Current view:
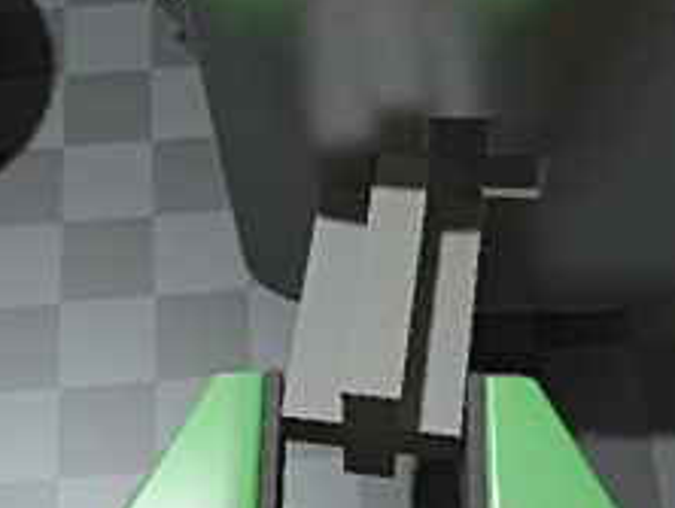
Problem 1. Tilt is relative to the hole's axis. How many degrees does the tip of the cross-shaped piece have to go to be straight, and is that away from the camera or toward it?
5.8°, toward the camera

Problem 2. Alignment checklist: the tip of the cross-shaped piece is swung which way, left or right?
right

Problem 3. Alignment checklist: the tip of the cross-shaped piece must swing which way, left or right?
left

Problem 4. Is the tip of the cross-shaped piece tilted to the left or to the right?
The tip is tilted to the right.

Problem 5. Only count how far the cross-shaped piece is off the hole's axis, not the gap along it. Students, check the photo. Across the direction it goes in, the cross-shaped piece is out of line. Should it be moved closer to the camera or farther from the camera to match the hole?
Closer

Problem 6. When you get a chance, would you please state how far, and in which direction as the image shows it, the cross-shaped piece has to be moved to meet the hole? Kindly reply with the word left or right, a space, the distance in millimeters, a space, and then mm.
right 6.0 mm
